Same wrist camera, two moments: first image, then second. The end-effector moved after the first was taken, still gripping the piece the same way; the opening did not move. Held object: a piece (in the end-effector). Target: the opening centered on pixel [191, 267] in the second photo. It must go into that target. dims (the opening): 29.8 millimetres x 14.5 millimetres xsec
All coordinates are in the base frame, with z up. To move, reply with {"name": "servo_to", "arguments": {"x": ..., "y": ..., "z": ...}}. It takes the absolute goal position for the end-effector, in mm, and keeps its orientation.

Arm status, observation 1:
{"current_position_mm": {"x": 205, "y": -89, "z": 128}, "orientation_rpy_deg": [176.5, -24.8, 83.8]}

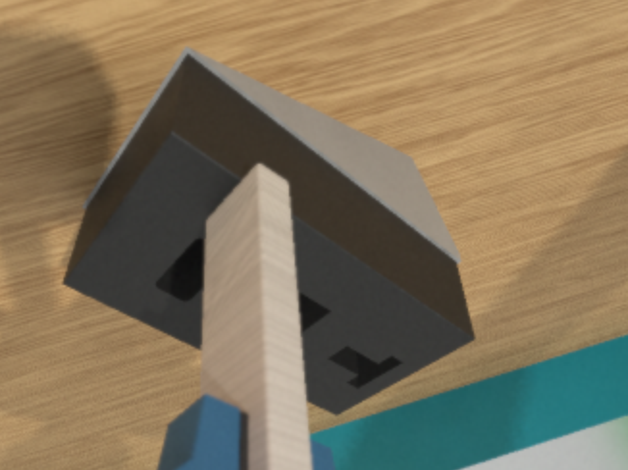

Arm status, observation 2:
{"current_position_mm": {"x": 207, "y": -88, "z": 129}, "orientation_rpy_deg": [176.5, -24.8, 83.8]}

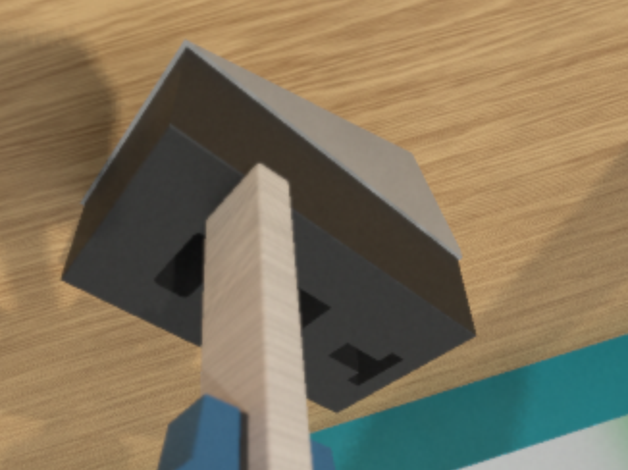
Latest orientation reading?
[176.5, -24.8, 83.8]
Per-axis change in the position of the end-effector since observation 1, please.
{"x": 2, "y": 1, "z": 1}
